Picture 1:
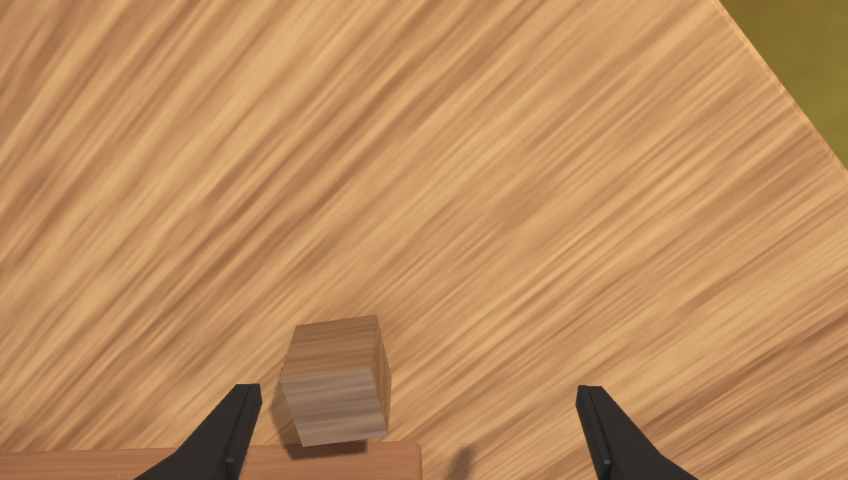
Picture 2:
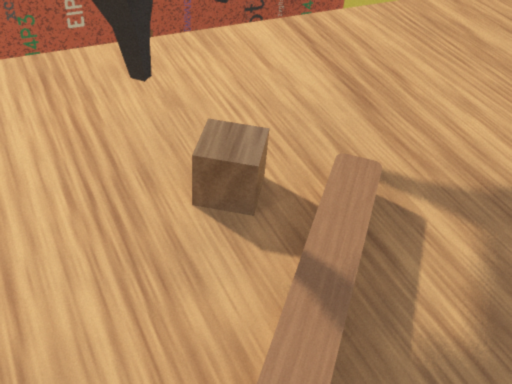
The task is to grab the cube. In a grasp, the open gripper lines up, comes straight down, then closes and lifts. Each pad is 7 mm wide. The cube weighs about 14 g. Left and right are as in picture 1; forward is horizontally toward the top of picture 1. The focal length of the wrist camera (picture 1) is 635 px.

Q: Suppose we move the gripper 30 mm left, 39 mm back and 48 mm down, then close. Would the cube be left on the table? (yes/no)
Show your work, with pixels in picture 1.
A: Open fingertips: (218, 383) and (446, 384)
Their height above the table: 11 mm
Way in: clear.
The fingers overlap it by 17 mm from their tips.
Width at the pads: 28 mm
Once gripped, the pads press on it about 5° from head-on.
Weight: about 14 g
Center of mass: (340, 379), 5 mm horizontally from the middle of where it's gripped
The pads can hold that.
Answer: no

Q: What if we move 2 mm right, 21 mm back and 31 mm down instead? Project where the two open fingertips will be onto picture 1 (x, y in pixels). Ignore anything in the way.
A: (299, 374) and (554, 376)

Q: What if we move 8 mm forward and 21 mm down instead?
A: (275, 315) and (563, 317)
